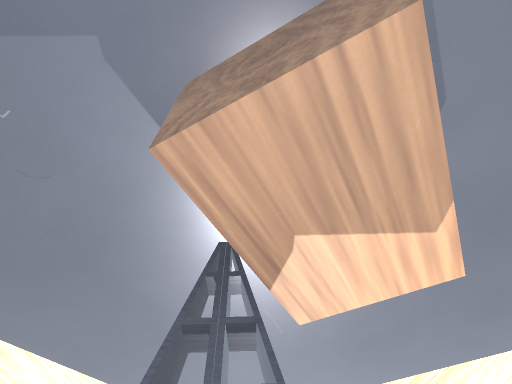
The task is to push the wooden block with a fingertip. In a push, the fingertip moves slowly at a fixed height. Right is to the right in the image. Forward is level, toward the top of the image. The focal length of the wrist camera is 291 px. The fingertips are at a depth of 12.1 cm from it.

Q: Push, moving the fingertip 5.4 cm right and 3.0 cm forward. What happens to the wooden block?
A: It slides, and turns counterclockwise by about 50° (seen from above).

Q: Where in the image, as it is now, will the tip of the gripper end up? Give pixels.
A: (373, 184)

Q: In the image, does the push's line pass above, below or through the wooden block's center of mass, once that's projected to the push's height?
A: Below it

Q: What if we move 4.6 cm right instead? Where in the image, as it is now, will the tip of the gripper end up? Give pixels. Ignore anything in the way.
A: (337, 244)

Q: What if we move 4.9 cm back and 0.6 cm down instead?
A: (232, 302)

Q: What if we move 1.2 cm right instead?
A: (254, 246)

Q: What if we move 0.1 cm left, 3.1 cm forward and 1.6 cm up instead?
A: (215, 215)

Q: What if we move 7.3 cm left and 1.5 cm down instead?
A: (66, 225)

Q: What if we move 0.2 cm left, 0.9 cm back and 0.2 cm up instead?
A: (223, 264)

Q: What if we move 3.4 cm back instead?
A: (231, 294)
